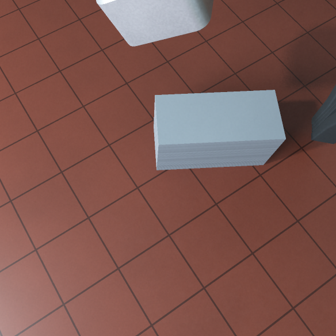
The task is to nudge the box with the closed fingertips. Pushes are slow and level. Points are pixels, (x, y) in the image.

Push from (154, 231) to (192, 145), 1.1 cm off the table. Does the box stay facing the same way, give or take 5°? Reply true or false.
false
